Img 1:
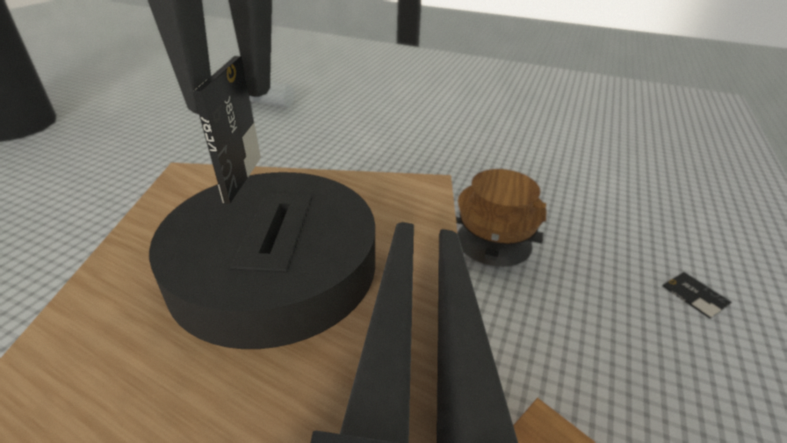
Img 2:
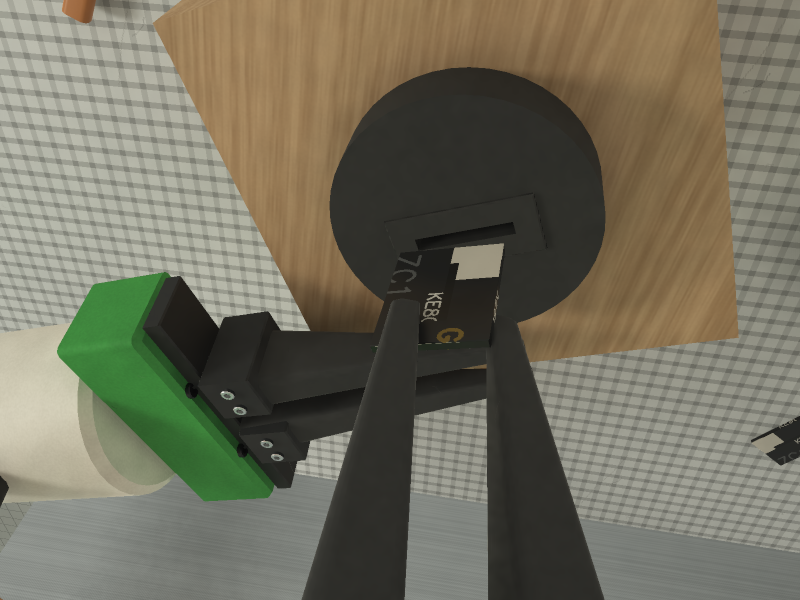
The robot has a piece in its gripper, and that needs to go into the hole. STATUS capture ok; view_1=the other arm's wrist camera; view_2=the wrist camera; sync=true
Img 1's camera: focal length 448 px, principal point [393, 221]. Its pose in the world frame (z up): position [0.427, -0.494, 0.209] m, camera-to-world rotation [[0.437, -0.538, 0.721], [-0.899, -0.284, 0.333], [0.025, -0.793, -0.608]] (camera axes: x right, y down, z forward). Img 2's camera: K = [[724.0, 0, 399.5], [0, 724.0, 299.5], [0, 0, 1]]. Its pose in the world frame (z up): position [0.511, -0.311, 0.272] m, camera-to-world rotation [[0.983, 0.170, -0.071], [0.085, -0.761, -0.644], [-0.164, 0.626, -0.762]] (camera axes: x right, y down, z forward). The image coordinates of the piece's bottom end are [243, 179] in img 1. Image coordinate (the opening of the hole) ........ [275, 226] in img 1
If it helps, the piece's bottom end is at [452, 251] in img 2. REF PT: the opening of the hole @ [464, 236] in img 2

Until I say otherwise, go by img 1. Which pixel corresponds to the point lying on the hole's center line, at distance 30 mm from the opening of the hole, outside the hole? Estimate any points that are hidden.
[260, 140]
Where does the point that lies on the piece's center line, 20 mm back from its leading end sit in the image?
[229, 116]
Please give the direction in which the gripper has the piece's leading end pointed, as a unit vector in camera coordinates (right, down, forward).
[-0.02, 0.77, 0.63]
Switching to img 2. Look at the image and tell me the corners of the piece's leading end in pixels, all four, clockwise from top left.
[400, 252], [503, 242], [505, 250], [402, 259]
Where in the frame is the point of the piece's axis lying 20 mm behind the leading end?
[438, 307]
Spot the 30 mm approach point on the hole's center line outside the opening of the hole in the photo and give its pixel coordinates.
[451, 313]
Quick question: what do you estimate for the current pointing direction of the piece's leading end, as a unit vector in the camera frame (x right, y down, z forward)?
[0.19, -0.63, 0.75]
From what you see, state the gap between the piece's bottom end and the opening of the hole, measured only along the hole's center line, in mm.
16.7
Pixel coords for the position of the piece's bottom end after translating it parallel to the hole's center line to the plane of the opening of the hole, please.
[459, 212]
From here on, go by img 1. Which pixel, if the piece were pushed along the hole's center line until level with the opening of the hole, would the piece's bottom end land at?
[252, 224]
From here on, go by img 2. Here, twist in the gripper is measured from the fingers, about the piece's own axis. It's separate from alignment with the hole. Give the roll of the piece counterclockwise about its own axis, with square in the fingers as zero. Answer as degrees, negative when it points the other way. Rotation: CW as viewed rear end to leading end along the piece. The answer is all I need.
23
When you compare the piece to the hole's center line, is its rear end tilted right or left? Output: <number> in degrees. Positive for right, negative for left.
-2
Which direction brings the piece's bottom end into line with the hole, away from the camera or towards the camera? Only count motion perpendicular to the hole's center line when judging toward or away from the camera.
away
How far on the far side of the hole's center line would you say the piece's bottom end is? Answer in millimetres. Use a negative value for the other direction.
-6.9
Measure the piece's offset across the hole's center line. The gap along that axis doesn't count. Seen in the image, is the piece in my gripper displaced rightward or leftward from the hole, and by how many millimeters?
Leftward, 2.3 mm
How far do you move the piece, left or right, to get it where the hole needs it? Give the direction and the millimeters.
2.3 mm right
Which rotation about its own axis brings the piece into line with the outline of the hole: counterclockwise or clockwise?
counterclockwise
